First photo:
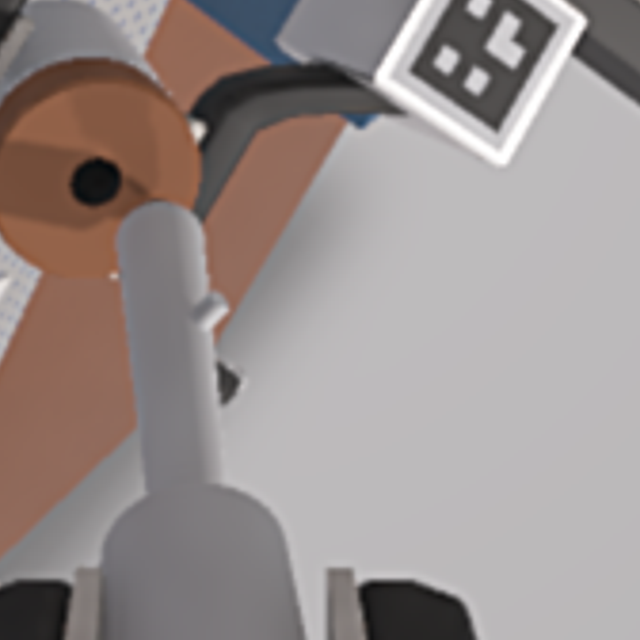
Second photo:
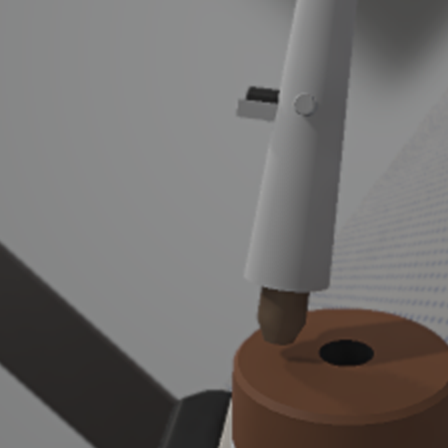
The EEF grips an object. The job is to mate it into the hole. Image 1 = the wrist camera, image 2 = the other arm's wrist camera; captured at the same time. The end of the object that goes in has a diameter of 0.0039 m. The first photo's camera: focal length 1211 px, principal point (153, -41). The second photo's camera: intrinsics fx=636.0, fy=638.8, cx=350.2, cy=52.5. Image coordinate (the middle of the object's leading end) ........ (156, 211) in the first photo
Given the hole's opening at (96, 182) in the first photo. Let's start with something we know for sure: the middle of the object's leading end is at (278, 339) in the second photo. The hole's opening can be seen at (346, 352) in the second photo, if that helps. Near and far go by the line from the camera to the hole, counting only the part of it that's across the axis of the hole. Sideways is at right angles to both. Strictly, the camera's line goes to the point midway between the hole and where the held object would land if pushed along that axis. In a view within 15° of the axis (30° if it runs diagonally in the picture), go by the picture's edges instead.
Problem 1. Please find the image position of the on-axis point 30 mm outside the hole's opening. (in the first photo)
(195, 399)

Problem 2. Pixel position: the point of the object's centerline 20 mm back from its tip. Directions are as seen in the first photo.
(173, 364)

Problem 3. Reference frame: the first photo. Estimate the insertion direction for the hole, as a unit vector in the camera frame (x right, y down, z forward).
[-0.24, -0.25, 0.94]

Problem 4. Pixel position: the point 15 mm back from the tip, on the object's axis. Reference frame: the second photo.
(306, 148)

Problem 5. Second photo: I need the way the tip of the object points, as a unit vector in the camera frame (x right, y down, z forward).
[-0.13, 0.98, -0.14]

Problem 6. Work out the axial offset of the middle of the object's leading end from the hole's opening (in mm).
1

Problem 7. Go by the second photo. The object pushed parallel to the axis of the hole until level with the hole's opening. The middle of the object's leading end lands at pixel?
(278, 356)

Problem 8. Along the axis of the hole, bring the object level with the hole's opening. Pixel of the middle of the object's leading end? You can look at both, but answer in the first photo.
(152, 204)

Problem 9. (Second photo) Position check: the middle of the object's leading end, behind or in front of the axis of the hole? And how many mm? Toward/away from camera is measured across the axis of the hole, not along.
0 mm

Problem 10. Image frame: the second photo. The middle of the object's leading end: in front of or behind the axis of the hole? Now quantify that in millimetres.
0 mm

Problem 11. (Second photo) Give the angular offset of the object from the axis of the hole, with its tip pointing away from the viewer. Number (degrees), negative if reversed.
-9

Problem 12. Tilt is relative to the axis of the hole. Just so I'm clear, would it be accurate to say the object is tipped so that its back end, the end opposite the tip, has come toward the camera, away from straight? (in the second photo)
No

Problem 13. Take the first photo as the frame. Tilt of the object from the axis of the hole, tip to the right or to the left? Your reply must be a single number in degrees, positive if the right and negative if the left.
+11

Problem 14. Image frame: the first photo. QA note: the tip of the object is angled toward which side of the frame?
Right
